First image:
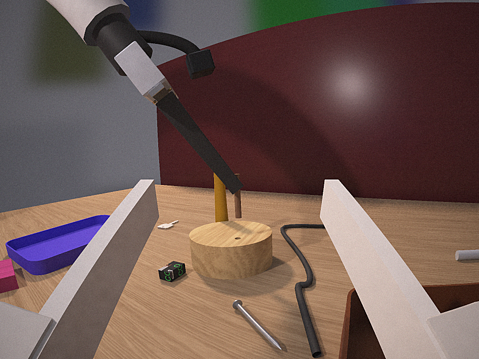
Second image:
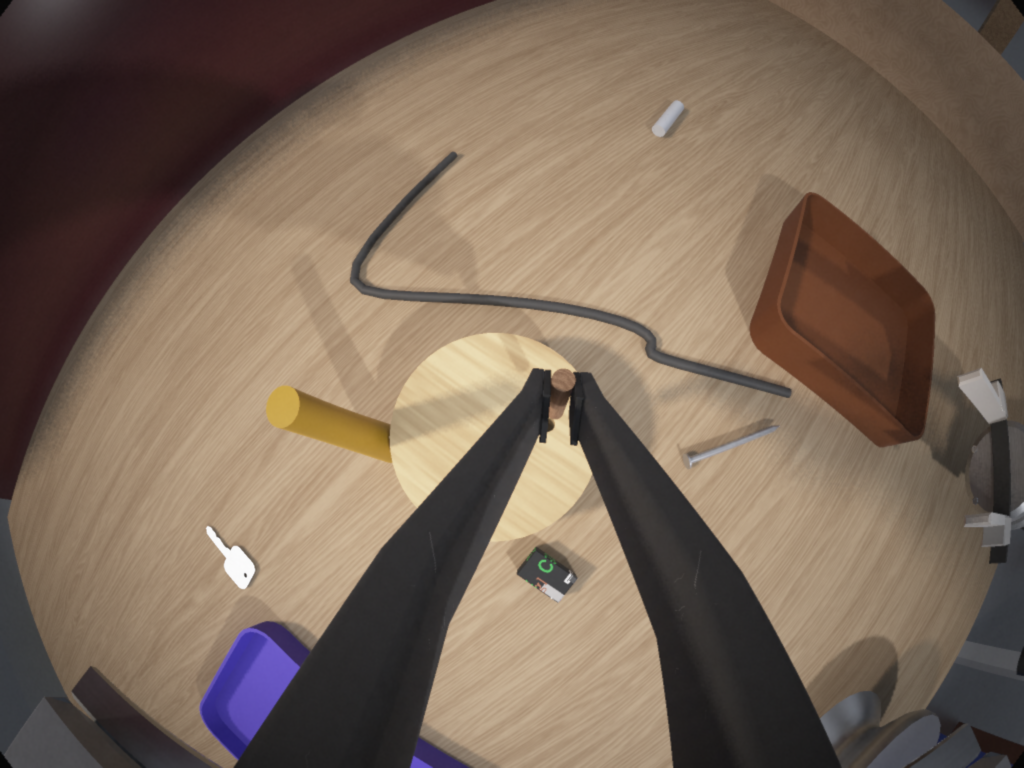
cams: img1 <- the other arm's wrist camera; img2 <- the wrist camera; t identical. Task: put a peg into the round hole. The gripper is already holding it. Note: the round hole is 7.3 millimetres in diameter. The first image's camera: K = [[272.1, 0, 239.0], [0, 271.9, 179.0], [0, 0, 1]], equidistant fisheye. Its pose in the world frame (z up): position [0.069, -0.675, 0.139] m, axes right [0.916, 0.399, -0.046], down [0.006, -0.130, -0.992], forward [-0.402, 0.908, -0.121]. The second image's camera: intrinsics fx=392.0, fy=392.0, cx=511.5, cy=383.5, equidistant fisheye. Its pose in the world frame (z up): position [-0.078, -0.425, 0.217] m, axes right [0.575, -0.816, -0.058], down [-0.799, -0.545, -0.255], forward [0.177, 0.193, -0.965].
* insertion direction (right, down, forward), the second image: [0.06, 0.26, 0.97]
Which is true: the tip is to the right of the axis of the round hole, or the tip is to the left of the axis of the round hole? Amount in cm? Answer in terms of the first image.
0.17 cm right
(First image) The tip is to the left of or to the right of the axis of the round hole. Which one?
right
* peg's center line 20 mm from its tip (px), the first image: (237, 199)
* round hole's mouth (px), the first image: (237, 238)
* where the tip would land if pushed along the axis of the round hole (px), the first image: (239, 238)
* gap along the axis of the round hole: 2.46 cm
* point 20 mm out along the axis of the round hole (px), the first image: (237, 221)
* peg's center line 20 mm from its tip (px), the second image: (558, 400)
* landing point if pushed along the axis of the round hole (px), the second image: (552, 421)
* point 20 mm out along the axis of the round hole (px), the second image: (548, 416)
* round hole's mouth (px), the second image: (547, 424)
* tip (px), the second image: (555, 411)
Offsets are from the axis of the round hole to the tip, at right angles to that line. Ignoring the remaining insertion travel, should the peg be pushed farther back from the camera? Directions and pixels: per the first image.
Yes.
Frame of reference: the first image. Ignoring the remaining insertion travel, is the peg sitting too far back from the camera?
No.
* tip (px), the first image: (238, 217)
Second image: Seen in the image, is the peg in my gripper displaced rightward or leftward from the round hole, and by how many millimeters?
Rightward, 2.5 mm
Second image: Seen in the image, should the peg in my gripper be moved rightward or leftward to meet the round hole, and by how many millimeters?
Leftward, 2.5 mm
